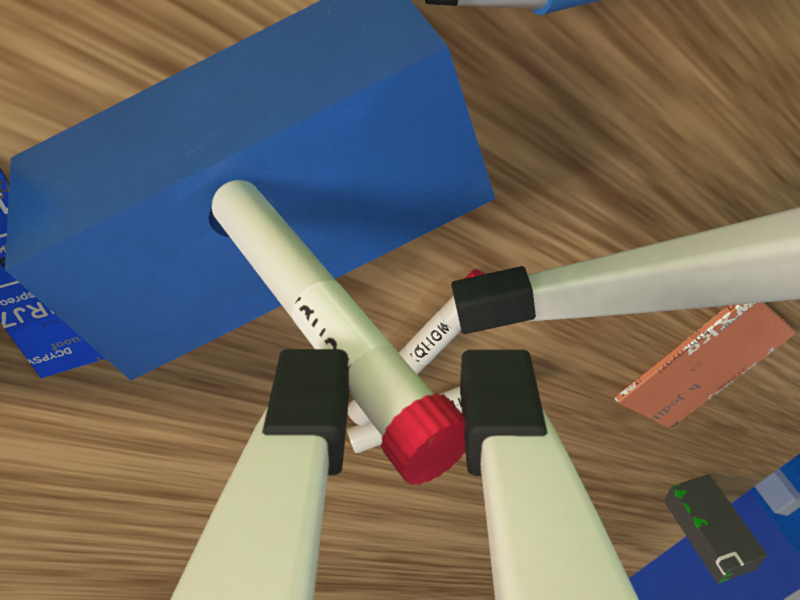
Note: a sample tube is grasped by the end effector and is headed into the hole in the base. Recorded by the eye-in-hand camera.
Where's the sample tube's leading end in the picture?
(233, 199)
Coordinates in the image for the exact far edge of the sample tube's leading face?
(238, 216)
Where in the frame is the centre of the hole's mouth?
(236, 216)
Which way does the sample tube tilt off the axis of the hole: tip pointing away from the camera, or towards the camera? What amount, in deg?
1 degree towards
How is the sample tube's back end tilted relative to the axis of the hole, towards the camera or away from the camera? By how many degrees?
1 degree away
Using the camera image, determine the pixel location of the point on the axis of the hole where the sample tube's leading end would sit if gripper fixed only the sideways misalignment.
(237, 219)
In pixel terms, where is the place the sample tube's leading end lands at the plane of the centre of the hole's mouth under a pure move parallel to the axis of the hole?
(232, 196)
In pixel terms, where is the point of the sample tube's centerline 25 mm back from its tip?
(297, 278)
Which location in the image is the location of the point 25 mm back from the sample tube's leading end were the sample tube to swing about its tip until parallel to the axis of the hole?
(260, 290)
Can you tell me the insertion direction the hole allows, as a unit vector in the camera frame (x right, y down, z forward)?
[-0.32, -0.67, 0.67]
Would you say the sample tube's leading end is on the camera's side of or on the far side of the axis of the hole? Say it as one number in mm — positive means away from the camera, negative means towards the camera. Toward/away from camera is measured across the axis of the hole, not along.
-4.7
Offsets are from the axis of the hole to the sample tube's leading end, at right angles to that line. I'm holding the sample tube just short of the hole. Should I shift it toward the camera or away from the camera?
I should shift it away from the camera.
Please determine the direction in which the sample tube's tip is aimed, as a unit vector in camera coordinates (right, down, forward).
[-0.55, -0.60, 0.59]
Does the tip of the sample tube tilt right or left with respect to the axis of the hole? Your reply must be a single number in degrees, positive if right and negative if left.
-15
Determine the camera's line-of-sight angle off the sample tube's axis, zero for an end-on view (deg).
40
